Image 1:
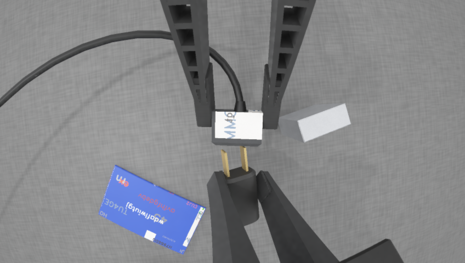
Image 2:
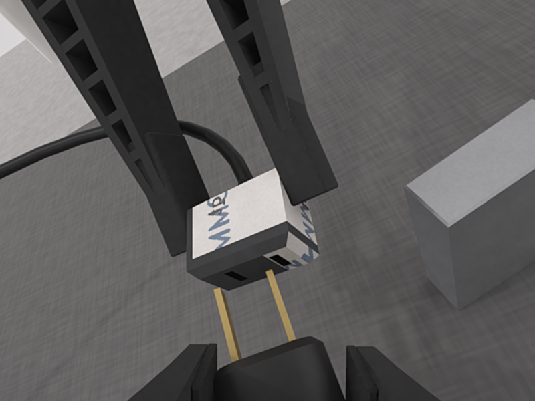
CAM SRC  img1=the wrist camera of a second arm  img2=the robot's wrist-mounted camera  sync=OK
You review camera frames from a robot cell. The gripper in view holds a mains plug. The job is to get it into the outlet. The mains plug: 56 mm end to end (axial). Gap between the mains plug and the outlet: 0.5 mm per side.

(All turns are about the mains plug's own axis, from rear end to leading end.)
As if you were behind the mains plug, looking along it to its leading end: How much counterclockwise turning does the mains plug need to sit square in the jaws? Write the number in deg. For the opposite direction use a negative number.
-4

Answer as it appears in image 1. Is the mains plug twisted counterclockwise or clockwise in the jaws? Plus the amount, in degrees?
4° clockwise

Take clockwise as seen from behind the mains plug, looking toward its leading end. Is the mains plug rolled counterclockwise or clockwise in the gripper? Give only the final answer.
Counterclockwise
